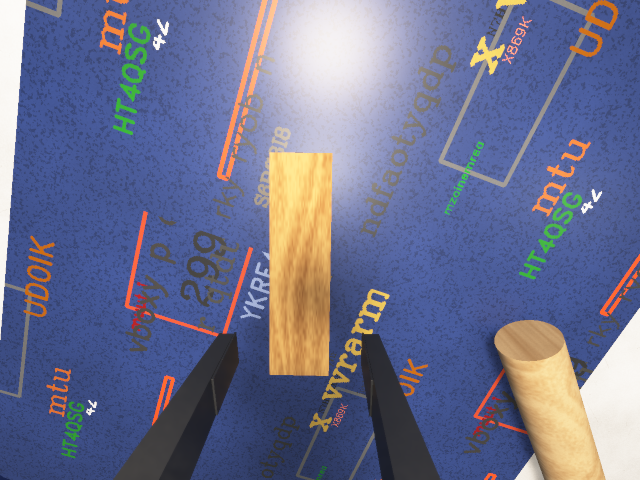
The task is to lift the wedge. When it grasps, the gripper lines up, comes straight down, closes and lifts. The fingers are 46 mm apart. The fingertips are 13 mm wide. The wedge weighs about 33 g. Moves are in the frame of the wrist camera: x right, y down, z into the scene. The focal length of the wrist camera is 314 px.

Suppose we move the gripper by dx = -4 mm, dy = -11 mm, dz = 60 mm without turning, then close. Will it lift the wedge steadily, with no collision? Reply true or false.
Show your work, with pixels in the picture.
Open fingertips: [258, 290] and [340, 290]
Their height above the table: 7 mm
Way in: clear.
The fingers overlap it by 13 mm from their tips.
Width at the pads: 31 mm
Once gripped, the pads press on it head-on.
Weight: about 33 g
Center of mass: [300, 289], 2 mm horizontally from the middle of where it's gripped
The pads can hold that.
Answer: true

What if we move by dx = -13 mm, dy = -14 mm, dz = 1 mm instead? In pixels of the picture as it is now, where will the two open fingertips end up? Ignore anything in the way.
[203, 309] and [326, 310]

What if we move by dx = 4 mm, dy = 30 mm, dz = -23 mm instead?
[230, 472] and [384, 474]

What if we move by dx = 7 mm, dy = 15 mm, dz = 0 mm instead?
[255, 388] and [379, 389]
